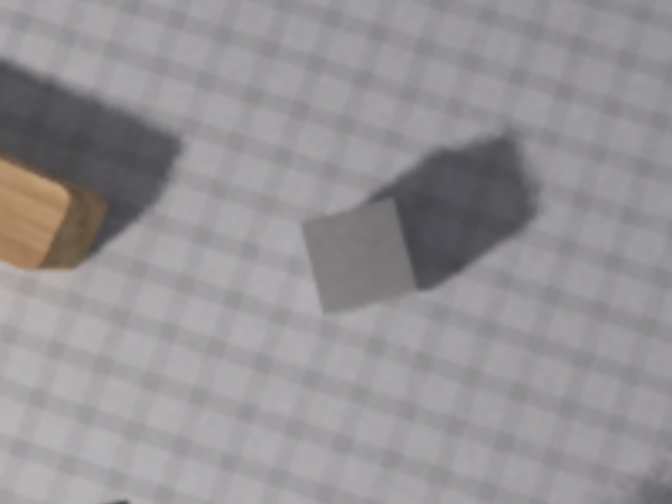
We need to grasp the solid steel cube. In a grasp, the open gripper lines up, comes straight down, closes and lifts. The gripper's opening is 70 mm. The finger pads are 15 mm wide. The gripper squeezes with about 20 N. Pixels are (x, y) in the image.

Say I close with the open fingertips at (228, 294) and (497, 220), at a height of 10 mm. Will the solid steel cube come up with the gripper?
Yes
